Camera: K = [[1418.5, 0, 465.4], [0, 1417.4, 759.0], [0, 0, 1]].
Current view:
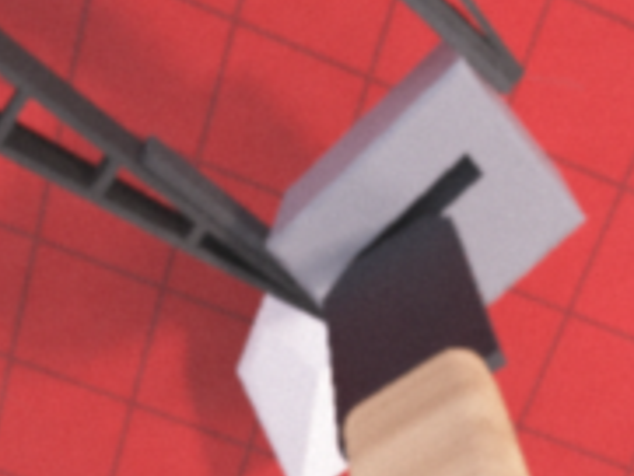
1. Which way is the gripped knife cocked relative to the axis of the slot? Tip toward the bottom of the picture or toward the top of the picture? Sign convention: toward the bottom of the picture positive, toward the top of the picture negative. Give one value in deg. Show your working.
Tip at (385, 245)
50 mm back along its center line: (413, 373)
If it were straight, that would be at (382, 340)
The difference has a component of 34.1 px toward the bottom of the picture
At about 8.71 px/mm, that's 34.1 / 8.71 = 3.9 mm
Its back end leans asin(3.9 / 50) = 4° that way, so its tip points toward the top of the picture
=> -4
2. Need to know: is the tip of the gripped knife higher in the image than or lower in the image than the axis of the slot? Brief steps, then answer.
Tip at (385, 245), slot at (413, 220)
Gap along the axis ≈ 0.3 mm
Pushed straight in, it lands at (385, 245)
Its miss has a component of 24.8 px toward the bottom of the picture
Scale that way ≈ 7.29 px/mm
Offset = 24.8 / 7.29 = 3.4 mm
=> lower
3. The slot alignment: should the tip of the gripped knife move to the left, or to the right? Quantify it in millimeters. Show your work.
Tip at (385, 245), slot at (413, 220)
Gap along the axis ≈ 0.3 mm
Pushed straight in, it lands at (385, 245)
Its miss has a component of 29.2 px to the left
Scale that way ≈ 6.98 px/mm
Offset = 29.2 / 6.98 = 4.2 mm
=> right, 4.2 mm
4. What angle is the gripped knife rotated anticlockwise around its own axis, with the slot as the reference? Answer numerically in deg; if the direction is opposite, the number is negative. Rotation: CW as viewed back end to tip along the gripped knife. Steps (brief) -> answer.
Across its tip, its midline runs from (345, 272) to (425, 219)
Matched to the slot, that would run from (350, 278) to (420, 212)
So it's rolled about 9° clockwise
=> -9
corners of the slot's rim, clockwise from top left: (344, 265), (466, 151), (484, 174), (363, 286)
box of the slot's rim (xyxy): [344, 151, 484, 286]
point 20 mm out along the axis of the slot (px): (415, 250)
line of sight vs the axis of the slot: 11 degrees
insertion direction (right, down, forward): [-0.04, -0.52, 0.85]
